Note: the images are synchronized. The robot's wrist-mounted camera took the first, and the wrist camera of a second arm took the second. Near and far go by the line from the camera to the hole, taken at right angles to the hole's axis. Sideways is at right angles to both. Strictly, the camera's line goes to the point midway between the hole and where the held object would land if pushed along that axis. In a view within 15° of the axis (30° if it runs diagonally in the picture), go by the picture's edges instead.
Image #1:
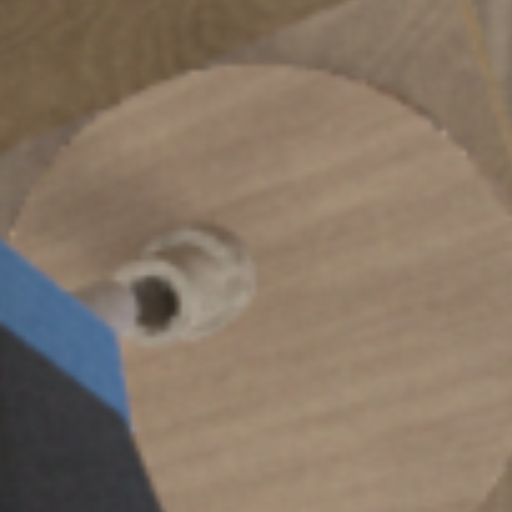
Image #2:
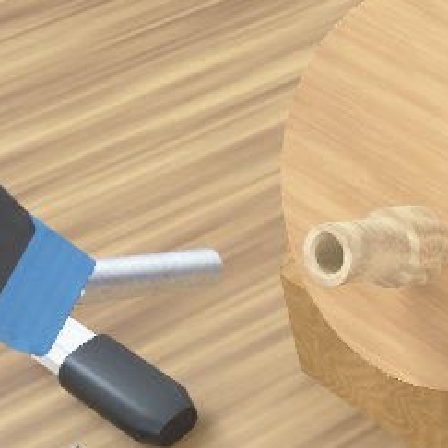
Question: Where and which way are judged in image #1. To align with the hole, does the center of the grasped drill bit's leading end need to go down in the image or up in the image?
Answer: Down

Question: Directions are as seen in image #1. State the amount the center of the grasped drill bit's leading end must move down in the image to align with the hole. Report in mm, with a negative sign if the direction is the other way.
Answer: +2

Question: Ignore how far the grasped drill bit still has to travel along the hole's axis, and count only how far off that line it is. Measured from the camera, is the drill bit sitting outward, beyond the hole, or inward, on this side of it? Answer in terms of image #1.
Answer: Inward
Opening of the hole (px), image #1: (149, 303)
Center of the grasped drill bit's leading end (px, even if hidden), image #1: (110, 307)
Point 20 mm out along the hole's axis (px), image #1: (97, 330)
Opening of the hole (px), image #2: (326, 255)
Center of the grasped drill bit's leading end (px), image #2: (212, 267)
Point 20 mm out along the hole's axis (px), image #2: (244, 264)
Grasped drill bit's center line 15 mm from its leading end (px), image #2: (139, 275)
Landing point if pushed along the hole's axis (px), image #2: (309, 256)
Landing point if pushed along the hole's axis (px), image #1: (170, 278)
